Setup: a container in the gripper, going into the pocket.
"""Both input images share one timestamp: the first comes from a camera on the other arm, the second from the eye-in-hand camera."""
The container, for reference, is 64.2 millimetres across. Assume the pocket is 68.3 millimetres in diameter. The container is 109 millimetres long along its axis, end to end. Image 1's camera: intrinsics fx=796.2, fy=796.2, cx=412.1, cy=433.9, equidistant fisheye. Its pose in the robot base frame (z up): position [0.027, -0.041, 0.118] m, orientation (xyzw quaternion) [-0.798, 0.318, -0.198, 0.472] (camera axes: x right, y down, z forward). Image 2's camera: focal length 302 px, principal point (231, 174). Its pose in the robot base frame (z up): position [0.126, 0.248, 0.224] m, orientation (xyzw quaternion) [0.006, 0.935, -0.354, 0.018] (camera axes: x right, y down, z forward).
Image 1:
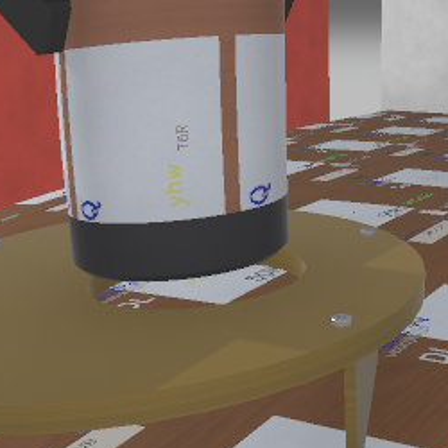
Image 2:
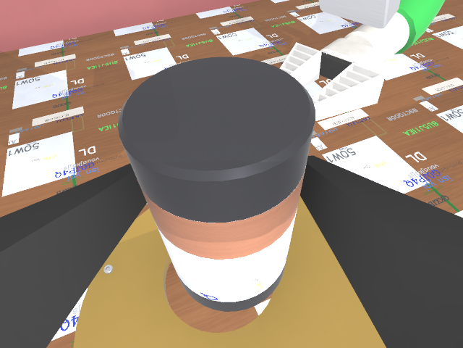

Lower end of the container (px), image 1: (180, 250)
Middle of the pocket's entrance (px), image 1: (195, 272)
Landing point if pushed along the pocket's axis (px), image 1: (183, 280)
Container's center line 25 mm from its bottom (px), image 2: (228, 234)
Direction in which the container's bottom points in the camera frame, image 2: [0.04, 0.66, 0.75]
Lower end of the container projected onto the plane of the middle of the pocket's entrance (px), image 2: (231, 263)
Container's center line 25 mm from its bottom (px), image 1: (175, 167)
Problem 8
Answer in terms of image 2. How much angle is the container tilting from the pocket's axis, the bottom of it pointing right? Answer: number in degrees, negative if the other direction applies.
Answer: 0
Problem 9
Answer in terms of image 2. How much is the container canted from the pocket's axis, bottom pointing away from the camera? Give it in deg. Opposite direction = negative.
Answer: 0
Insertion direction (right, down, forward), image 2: [0.04, 0.66, 0.75]
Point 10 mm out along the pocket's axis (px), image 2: (218, 263)
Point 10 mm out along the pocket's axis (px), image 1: (193, 241)
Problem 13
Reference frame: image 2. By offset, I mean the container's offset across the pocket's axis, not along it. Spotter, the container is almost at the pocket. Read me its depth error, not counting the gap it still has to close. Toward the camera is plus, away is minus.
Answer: -4.1 mm
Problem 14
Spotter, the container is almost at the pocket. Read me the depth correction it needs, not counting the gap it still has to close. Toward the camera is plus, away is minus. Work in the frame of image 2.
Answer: +4.1 mm
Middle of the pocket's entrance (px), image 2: (219, 271)
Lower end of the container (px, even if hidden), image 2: (230, 256)
